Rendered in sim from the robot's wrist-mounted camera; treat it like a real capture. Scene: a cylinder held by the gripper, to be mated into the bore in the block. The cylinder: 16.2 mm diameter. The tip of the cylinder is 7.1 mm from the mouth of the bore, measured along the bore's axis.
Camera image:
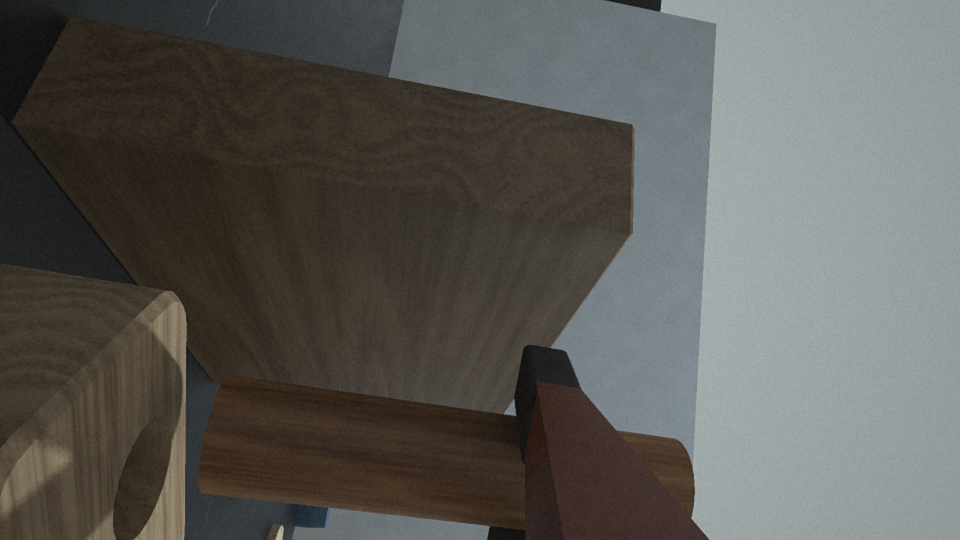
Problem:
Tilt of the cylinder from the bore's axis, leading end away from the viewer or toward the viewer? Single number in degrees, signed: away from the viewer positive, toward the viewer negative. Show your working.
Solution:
Leading end at (217,432)
50 mm back along its center line: (558,476)
If it were straight, that would be at (564,483)
The difference has a component of 5.9 px away from the viewer
At about 1.6 px/mm, that's 5.9 / 1.6 = 3.7 mm
Its rear end leans asin(3.7 / 50) = 4° that way, so its leading end points toward the viewer
Answer: -4

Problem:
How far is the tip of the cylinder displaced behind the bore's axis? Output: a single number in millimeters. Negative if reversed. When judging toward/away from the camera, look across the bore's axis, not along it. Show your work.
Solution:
Leading end at (217,432), bore at (144,478)
Gap along the axis ≈ 7.1 mm
Pushed straight in, it lands at (165,425)
Its miss has a component of 5.1 px away from the viewer
Scale that way ≈ 2.58 px/mm
Offset = 5.1 / 2.58 = 2.0 mm
Answer: 2.0

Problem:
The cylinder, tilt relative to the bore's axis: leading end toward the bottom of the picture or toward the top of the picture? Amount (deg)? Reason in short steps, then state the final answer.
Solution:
Leading end at (217,432)
50 mm back along its center line: (558,476)
If it were straight, that would be at (564,483)
The difference has a component of 7.3 px toward the top of the picture
At about 6.99 px/mm, that's 7.3 / 6.99 = 1.0 mm
Its rear end leans asin(1.0 / 50) = 1° that way, so its leading end points toward the bottom of the picture
Answer: 1° down

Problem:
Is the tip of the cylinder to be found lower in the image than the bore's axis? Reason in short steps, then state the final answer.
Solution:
Leading end at (217,432), bore at (144,478)
Gap along the axis ≈ 7.1 mm
Pushed straight in, it lands at (165,425)
Its miss has a component of 55.9 px toward the top of the picture
Scale that way ≈ 7.84 px/mm
Offset = 55.9 / 7.84 = 7.1 mm
Answer: No

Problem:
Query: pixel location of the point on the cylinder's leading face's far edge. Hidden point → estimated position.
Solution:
(227,436)

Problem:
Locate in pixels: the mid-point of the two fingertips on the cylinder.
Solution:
(525,451)

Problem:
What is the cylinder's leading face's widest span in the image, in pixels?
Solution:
121

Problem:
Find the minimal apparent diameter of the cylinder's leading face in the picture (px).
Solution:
22

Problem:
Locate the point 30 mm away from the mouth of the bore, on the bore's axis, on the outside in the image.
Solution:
(370,509)

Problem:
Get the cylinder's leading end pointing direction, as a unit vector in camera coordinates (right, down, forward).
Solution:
[-0.97, -0.17, -0.16]

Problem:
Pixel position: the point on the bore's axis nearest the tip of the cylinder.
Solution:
(199,485)
